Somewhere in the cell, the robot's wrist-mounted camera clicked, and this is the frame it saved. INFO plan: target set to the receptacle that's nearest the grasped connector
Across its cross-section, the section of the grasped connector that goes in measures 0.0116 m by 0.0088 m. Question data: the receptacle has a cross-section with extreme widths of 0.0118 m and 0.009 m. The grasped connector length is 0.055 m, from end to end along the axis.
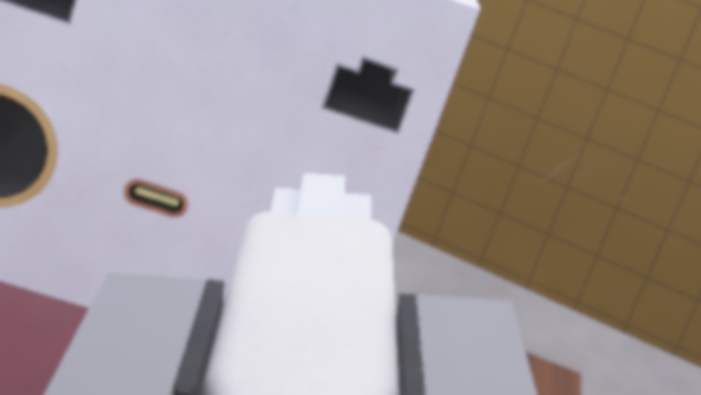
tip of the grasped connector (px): (321, 216)
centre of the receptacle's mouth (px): (367, 98)
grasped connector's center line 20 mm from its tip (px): (313, 286)
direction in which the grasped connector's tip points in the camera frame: [-0.04, -0.30, 0.95]
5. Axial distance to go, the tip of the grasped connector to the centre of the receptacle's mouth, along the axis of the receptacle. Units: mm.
Can't tell exactly from nearly end-on: probably 23 to 41 mm. A look from the side would help.
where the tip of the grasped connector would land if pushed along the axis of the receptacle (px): (331, 140)
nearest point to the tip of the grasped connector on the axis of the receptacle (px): (366, 165)
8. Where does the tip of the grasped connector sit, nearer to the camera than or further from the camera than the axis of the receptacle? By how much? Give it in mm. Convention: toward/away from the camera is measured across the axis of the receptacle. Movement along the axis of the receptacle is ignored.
7 mm further
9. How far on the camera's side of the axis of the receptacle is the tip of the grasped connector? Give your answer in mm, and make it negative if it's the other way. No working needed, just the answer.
-7
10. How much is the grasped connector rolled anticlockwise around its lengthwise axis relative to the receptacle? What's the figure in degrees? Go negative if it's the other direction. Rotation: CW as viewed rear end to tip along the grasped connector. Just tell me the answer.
14
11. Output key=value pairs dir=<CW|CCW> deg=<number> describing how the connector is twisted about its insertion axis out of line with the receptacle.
dir=CCW deg=14
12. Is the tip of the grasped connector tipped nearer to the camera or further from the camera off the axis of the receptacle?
nearer
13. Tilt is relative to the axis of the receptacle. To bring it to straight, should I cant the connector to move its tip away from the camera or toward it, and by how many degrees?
Tip away from the camera, 2°
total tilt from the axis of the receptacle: 2°
